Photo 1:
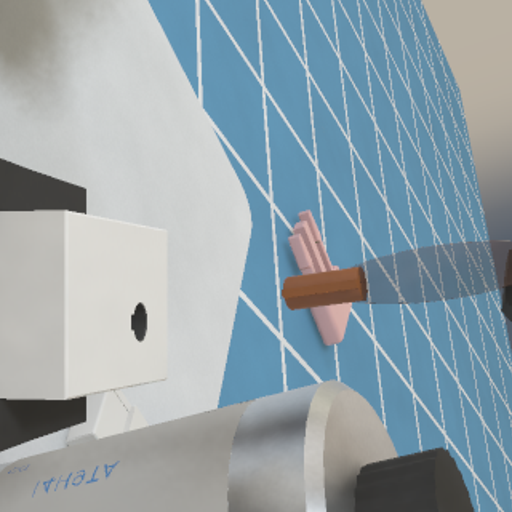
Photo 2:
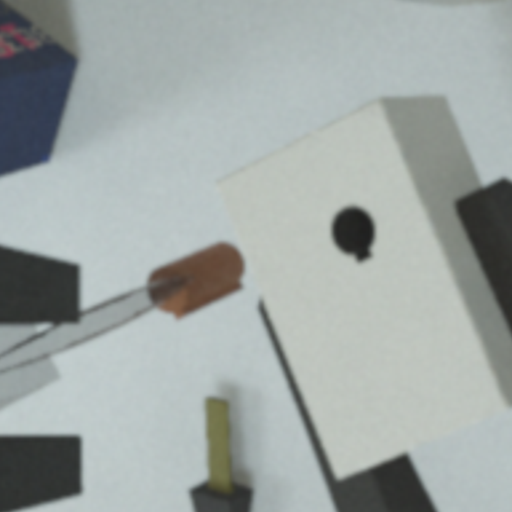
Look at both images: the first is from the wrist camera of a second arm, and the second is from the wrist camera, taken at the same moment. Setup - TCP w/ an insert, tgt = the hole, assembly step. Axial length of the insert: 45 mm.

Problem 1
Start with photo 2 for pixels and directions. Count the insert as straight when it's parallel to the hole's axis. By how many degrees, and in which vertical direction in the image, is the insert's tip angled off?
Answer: 8° up
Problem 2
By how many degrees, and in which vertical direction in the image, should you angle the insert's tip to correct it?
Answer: 8° down
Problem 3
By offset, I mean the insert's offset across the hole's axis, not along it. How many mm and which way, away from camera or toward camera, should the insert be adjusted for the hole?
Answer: 3.4 mm toward the camera.
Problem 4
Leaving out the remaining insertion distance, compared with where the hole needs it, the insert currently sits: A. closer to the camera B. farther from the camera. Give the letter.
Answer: B
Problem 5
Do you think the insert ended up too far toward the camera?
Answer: No
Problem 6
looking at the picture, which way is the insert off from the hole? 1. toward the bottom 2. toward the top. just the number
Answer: 1
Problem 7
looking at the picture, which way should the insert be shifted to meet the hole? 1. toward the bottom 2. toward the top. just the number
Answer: 2
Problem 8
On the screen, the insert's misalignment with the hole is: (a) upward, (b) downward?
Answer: (b) downward
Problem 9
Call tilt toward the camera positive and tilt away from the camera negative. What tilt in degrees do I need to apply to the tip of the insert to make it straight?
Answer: -6°
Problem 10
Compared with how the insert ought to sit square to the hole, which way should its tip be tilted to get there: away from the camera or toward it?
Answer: Away from the camera
